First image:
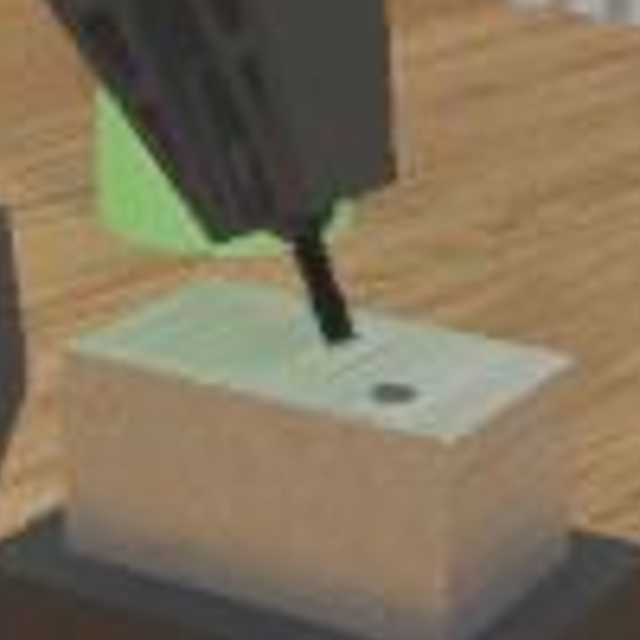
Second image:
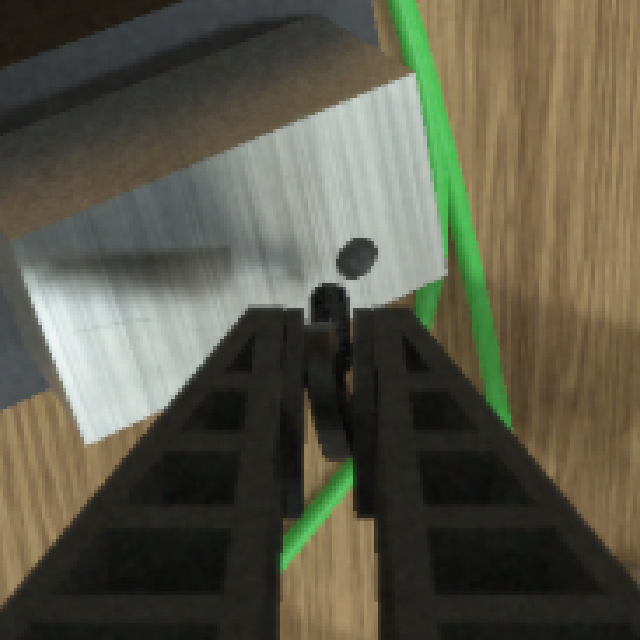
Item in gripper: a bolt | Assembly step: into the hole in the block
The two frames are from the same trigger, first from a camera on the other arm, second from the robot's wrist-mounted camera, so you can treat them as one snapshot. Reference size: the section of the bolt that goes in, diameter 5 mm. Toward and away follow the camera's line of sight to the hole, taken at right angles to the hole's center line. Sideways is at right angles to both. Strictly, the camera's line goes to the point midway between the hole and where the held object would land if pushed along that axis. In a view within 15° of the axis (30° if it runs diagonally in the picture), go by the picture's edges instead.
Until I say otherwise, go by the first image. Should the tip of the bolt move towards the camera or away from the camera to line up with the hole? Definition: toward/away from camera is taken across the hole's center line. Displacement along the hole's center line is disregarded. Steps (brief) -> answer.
The first image: tip at (341, 344), hole at (393, 393)
The second image: tip at (329, 298), hole at (356, 258)
Let g be the gap along the axis, d the offset away from the first image's camera, and s the offset to the right in the first image
s ≈ -5.9 mm
In the first image it looks 5.4 mm out along the axis: 0.93 g + 0.37 d = 5.4
In the second image it looks 0.8 mm out along the axis: 0.64 g - 0.77 d - 0.01 s = 0.8
Solving: g = 4.7 mm, d = 2.9 mm
Answer: towards
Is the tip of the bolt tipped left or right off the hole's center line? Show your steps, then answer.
Tip at (341, 344)
10 mm back along its center line: (313, 260)
If it were straight, that would be at (343, 259)
The difference has a component of 30.8 px left
At about 8.94 px/mm, that's 30.8 / 8.94 = 3.4 mm
Its tail end leans asin(3.4 / 10) = 20° that way, so its tip points right
Answer: right
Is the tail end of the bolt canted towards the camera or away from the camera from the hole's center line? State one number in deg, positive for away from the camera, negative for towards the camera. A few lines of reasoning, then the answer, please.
If it were straight, the bolt would be seen about 70° from end-on
It's seen about 89° from end-on
Its tail end leans 89 - 70 = 19° away from the camera, so its tip points towards the camera
Answer: +19
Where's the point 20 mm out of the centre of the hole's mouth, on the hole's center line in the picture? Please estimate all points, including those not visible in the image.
(397, 223)
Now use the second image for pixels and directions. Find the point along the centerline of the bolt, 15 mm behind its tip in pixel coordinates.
(329, 365)
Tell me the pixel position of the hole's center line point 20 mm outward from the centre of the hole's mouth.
(440, 331)
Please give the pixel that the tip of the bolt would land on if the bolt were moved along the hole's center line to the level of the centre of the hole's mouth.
(312, 282)
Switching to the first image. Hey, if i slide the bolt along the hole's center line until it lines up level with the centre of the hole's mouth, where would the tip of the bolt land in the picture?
(340, 383)
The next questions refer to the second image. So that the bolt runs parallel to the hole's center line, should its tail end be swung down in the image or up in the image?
up
